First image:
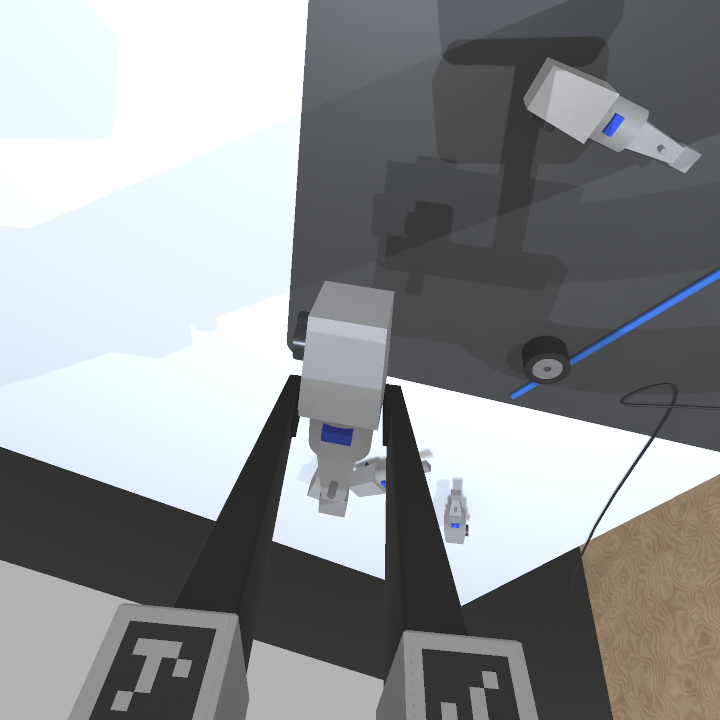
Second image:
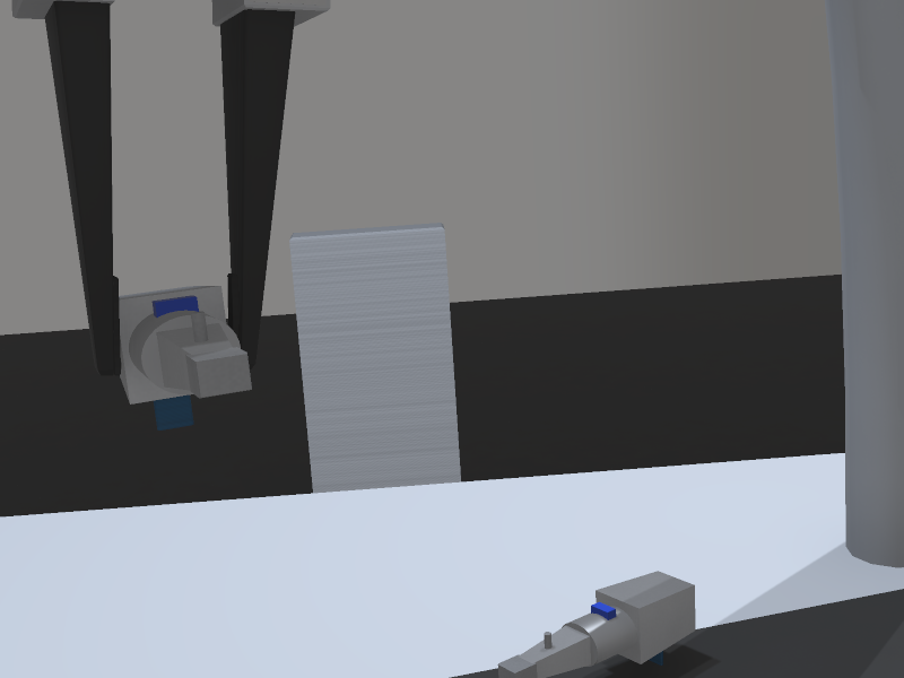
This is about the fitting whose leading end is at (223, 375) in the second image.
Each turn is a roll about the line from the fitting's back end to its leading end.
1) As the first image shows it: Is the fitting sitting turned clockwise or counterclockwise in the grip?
clockwise
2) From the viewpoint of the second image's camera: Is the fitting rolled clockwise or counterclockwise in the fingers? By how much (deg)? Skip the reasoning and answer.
7° counterclockwise
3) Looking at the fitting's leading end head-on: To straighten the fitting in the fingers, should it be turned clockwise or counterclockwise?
clockwise
